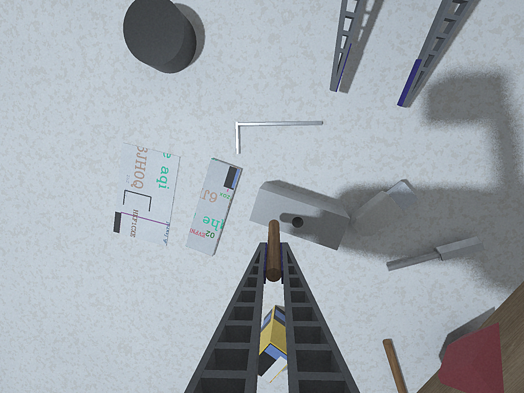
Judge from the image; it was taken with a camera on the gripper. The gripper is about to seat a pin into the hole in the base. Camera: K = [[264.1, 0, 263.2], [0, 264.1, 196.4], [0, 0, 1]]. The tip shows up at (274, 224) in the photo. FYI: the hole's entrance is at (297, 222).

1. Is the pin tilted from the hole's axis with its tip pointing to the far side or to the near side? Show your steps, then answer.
Tip at (274, 224)
50 mm back along its center line: (273, 262)
If it were straight, that would be at (265, 254)
The difference has a component of 6.8 px to the far side
At about 1.84 px/mm, that's 6.8 / 1.84 = 3.7 mm
Its tail end leans asin(3.7 / 50) = 4° that way, so its tip points to the near side
So: near side
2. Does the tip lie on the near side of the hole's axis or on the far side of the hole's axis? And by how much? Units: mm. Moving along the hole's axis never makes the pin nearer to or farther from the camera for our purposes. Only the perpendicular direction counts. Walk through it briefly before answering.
Tip at (274, 224), hole at (297, 222)
Gap along the axis ≈ 16.0 mm
Pushed straight in, it lands at (275, 217)
Its miss has a component of 1.1 px to the near side
Scale that way ≈ 1.29 px/mm
Offset = 1.1 / 1.29 = 0.9 mm
So: 0.9 mm to the near side
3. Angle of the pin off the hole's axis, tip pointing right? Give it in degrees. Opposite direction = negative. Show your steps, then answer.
Tip at (274, 224)
50 mm back along its center line: (273, 262)
If it were straight, that would be at (265, 254)
The difference has a component of 9.2 px right
At about 1.99 px/mm, that's 9.2 / 1.99 = 4.6 mm
Its tail end leans asin(4.6 / 50) = 5° that way, so its tip points left
So: -5
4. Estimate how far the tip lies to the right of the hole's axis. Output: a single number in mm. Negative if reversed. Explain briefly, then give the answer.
Tip at (274, 224), hole at (297, 222)
Gap along the axis ≈ 16.0 mm
Pushed straight in, it lands at (275, 217)
Its miss has a component of 22.1 px left
Scale that way ≈ 1.35 px/mm
Offset = 22.1 / 1.35 = 16.4 mm
So: -16.4
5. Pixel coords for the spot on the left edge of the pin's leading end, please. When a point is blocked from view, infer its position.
(268, 223)
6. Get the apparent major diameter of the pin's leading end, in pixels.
11
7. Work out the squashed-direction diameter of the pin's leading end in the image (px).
10
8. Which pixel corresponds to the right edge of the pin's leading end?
(279, 225)
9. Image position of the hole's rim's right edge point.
(303, 223)
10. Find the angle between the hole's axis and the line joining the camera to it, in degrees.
17
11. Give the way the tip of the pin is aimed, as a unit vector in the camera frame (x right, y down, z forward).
[0.04, -0.28, 0.96]
